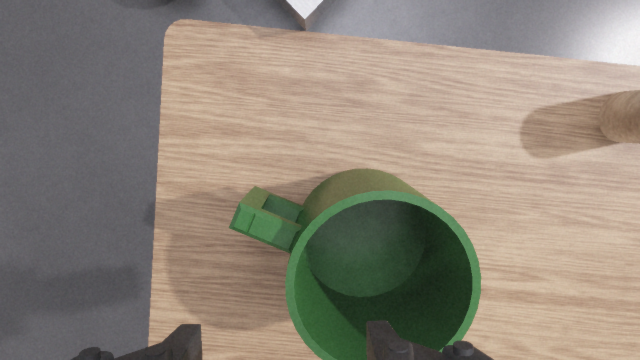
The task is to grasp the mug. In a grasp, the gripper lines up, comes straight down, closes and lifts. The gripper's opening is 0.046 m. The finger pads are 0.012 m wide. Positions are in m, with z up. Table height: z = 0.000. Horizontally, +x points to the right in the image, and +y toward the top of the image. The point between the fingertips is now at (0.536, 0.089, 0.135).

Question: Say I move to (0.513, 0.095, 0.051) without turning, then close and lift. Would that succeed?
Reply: No

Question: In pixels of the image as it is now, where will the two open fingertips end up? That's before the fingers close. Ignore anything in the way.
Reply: (196, 243) and (297, 241)

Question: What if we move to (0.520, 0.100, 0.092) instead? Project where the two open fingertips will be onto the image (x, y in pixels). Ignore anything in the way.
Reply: (185, 259) and (310, 257)

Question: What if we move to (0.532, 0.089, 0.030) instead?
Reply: (245, 243) and (336, 242)

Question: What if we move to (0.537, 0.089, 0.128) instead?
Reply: (211, 334) and (368, 331)
